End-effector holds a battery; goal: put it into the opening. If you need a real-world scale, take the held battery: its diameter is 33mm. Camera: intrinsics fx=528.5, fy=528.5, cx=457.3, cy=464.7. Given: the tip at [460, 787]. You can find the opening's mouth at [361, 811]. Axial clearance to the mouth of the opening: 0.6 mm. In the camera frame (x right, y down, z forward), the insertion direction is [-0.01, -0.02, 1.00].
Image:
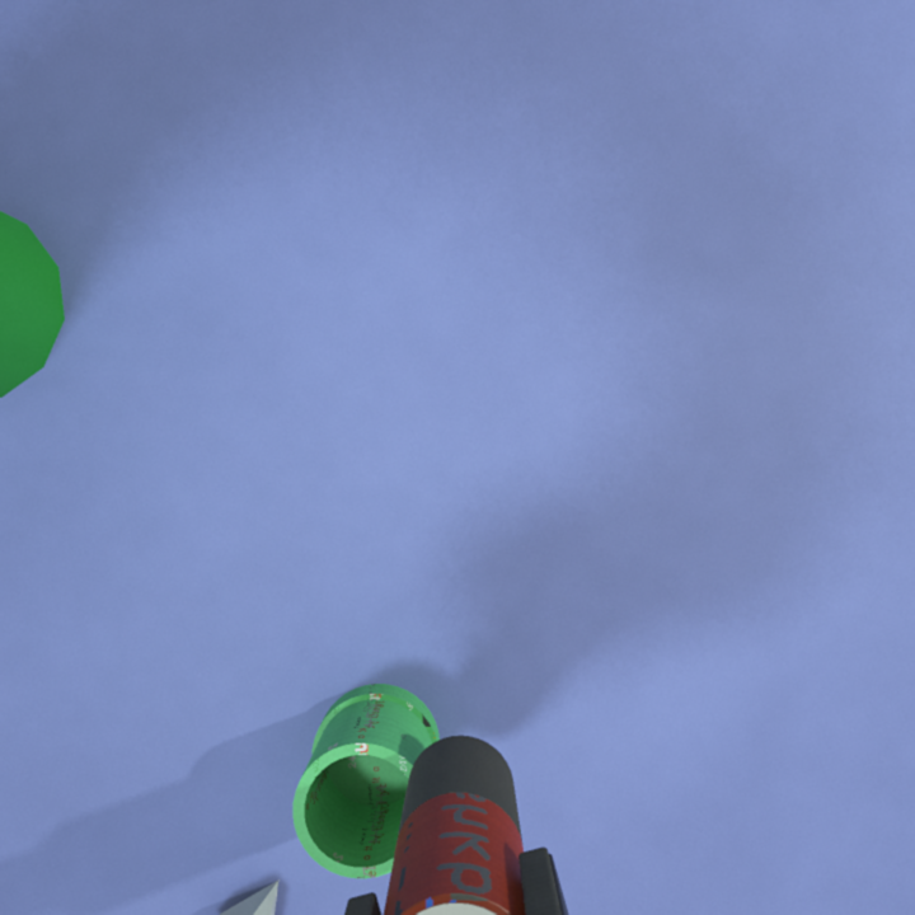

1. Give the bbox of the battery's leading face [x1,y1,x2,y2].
[408, 735, 513, 840]
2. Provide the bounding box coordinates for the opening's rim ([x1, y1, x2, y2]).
[304, 754, 418, 867]
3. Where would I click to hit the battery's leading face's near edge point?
[467, 735]
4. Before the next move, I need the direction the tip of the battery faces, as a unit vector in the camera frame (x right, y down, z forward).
[0.02, 0.00, 1.00]
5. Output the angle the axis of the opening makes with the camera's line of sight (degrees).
35.2 deg
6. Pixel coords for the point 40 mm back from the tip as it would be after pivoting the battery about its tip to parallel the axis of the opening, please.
[463, 894]
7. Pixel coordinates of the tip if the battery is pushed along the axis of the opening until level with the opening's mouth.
[460, 786]
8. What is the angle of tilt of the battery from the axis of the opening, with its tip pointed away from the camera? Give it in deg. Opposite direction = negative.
0.8
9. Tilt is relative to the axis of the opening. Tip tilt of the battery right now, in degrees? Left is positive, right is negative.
-1.6°
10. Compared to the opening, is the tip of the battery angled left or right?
Right.
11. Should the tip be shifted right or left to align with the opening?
left
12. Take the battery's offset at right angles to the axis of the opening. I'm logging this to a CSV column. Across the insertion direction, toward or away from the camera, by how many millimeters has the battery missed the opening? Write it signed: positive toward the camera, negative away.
11.4
